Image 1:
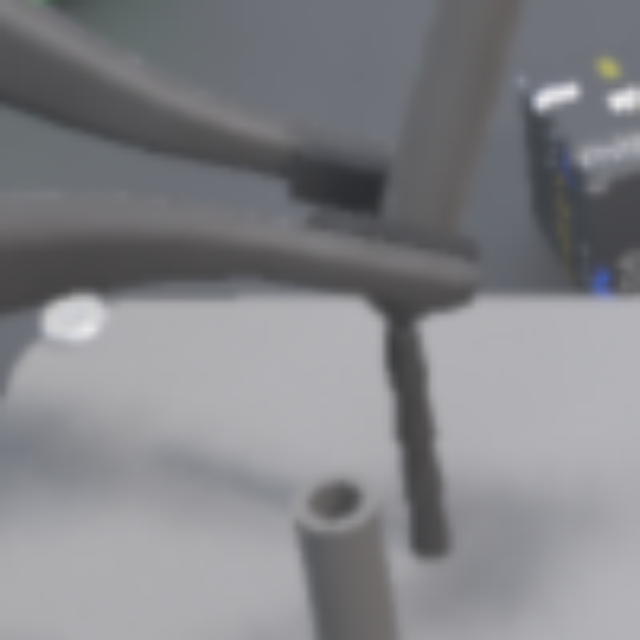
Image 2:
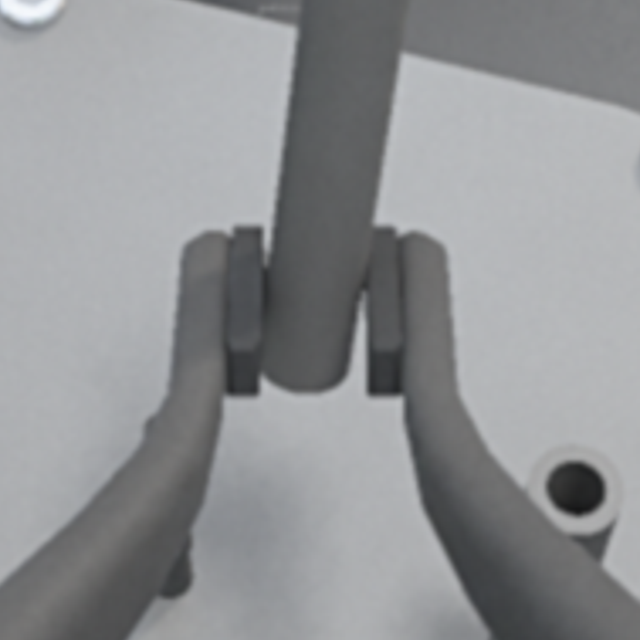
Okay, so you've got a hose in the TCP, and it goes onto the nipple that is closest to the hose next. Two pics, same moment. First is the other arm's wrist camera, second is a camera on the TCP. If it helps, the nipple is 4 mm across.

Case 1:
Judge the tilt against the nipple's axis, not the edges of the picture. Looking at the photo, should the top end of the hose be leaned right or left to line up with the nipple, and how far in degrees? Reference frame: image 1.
Left, 17.2°
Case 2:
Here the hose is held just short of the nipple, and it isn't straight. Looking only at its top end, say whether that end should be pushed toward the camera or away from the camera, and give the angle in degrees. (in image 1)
Away from the camera, 3.7°
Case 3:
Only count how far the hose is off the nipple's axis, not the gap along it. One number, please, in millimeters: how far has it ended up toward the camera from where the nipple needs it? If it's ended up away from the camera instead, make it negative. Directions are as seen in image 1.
+10.1 mm
